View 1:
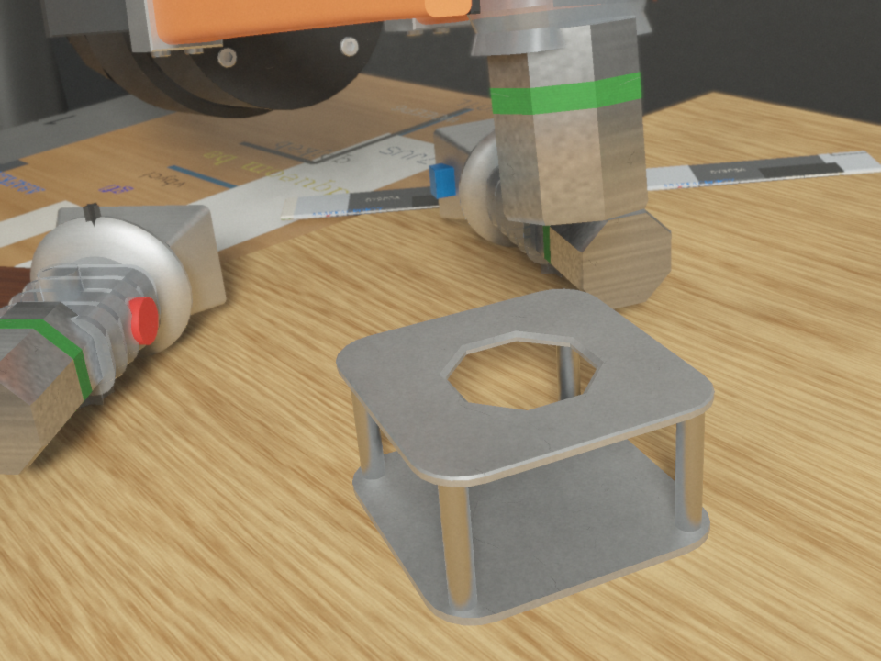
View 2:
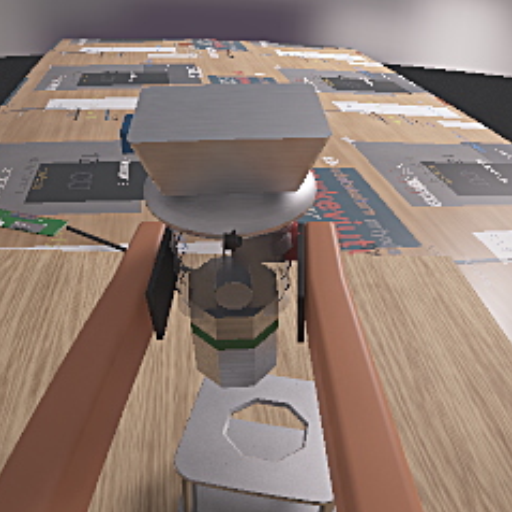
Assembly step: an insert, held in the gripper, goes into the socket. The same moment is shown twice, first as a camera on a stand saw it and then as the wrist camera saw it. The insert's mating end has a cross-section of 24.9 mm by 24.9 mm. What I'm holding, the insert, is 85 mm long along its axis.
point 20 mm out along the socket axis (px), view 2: (270, 387)
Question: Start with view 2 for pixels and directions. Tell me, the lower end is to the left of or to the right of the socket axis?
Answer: left
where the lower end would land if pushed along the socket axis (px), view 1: (580, 354)
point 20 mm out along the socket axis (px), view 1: (516, 270)
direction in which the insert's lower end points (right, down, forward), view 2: [-0.05, 0.80, 0.59]
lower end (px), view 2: (235, 357)
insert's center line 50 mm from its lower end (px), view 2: (231, 233)
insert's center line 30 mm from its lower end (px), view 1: (561, 35)
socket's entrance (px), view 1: (521, 368)
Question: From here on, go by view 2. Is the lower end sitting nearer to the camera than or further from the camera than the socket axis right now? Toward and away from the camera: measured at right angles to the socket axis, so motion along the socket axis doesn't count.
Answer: further
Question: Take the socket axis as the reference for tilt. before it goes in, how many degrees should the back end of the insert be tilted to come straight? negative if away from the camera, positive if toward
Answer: -10°
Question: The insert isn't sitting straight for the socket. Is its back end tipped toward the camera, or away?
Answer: Toward
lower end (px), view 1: (576, 208)
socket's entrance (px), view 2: (266, 428)
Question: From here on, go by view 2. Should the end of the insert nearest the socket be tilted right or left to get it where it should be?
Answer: left
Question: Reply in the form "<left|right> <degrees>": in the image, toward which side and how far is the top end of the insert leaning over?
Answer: left 3
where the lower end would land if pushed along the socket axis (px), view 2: (233, 420)
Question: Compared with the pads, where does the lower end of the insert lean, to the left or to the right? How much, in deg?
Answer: left, 3°
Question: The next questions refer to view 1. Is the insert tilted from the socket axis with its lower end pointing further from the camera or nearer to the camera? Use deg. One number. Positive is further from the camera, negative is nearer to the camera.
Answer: -10
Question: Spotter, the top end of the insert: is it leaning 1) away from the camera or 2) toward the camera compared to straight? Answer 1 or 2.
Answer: 1
